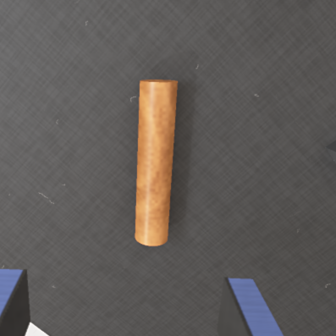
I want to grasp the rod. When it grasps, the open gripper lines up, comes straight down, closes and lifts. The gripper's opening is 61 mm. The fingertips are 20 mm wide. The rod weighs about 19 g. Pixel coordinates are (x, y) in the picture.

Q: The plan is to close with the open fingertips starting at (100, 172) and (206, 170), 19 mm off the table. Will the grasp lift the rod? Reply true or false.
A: false
